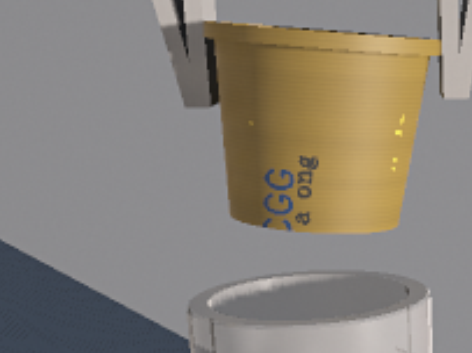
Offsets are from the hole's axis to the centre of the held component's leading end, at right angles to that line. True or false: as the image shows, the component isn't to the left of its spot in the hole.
True
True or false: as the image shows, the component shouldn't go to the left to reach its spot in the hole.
False
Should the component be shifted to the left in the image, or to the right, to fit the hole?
It should be shifted to the left.
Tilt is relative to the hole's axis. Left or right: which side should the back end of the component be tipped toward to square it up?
Left
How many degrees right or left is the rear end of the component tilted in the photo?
6° right.
